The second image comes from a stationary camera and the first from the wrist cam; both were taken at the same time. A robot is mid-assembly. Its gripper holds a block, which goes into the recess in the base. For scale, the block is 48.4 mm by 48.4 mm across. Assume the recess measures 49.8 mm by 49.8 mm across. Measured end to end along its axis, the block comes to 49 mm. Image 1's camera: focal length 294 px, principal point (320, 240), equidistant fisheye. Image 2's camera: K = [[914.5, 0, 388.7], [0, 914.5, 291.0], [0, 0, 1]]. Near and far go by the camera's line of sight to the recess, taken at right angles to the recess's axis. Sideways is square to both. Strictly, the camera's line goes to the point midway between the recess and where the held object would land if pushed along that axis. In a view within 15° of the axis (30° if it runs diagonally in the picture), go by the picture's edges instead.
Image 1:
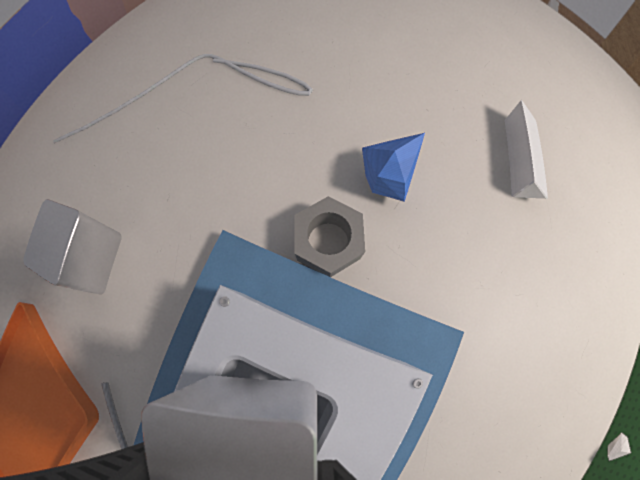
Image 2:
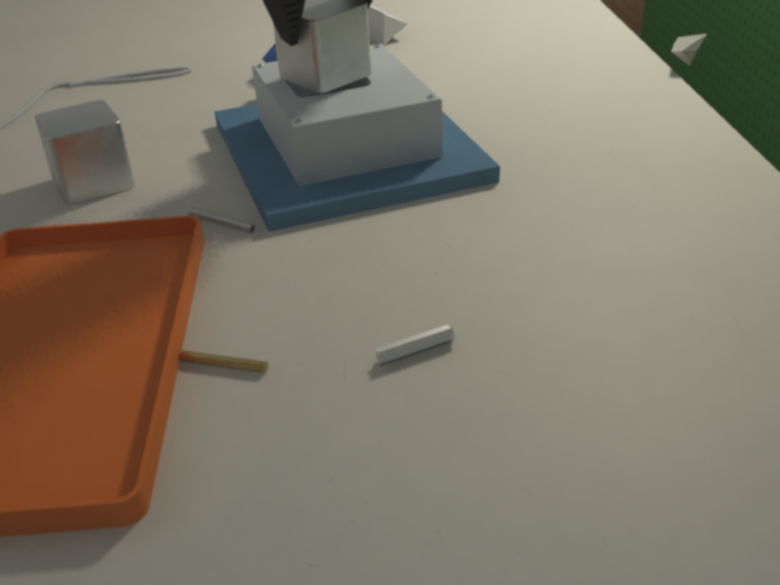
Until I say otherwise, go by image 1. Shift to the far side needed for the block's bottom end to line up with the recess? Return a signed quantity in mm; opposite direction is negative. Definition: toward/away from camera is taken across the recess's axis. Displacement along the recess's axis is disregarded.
-1

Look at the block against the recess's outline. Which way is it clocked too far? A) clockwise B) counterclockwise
B
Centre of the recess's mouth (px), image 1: (259, 429)
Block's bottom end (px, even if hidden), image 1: (258, 432)
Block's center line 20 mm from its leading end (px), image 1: (248, 451)
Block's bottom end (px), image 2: (325, 75)
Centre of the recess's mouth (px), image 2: (325, 78)
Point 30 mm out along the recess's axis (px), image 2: (321, 36)
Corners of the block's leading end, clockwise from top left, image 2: (277, 77), (329, 58), (373, 74), (320, 94)
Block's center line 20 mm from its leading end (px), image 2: (322, 47)
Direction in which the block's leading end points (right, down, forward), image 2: [0.05, 0.83, 0.56]
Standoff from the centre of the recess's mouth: 2 mm
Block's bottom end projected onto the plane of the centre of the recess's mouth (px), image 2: (325, 78)
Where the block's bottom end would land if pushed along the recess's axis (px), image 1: (259, 430)

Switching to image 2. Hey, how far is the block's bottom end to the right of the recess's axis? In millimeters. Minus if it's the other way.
0
